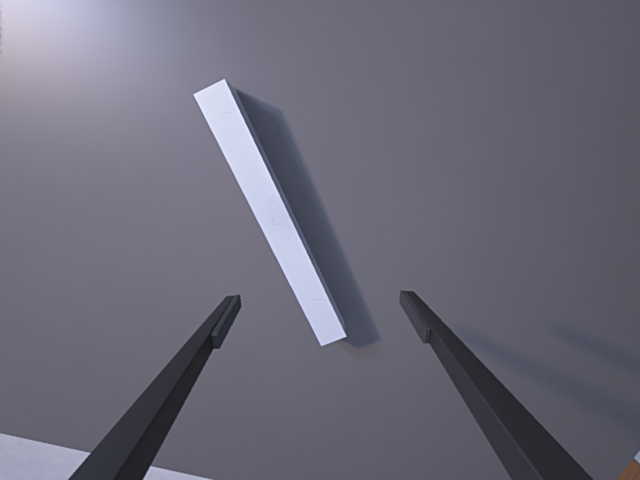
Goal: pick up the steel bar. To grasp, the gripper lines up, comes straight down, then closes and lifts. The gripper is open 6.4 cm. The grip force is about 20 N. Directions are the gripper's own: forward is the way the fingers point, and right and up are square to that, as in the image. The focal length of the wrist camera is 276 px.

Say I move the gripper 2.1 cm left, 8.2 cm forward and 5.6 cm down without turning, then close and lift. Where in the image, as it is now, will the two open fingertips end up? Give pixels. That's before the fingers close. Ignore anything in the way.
(250, 316) and (335, 313)

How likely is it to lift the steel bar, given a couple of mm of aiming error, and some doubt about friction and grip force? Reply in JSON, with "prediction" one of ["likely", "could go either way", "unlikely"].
{"prediction": "unlikely"}
